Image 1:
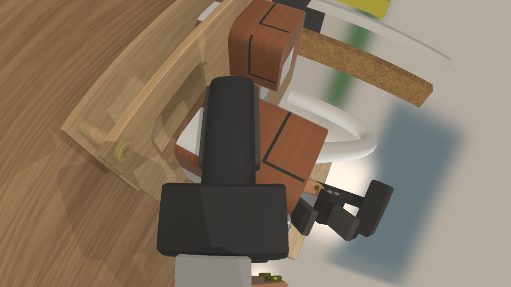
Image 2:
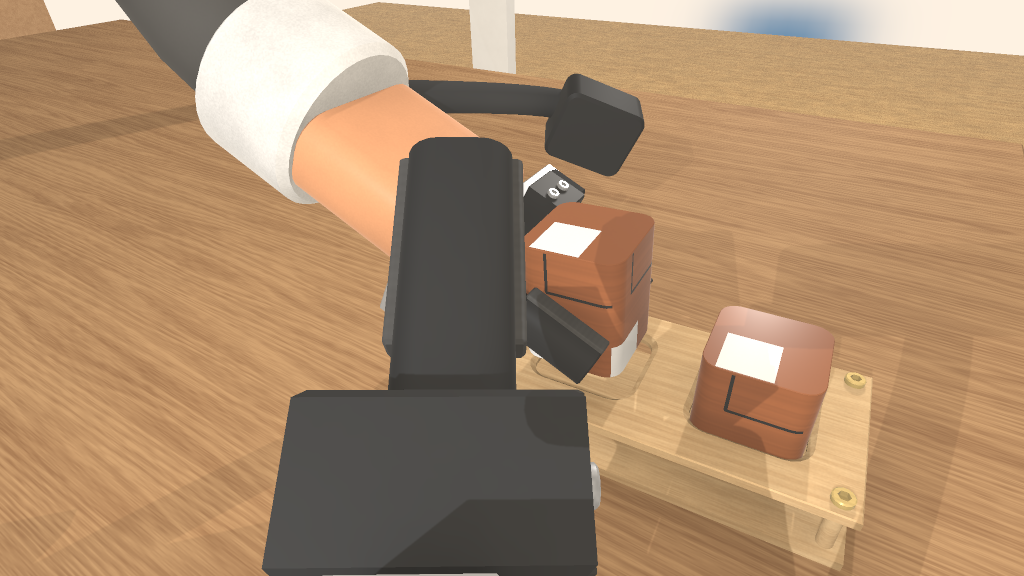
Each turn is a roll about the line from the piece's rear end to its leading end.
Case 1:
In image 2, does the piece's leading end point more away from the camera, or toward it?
away
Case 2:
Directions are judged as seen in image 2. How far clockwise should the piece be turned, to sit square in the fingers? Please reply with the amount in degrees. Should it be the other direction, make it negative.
-0.1
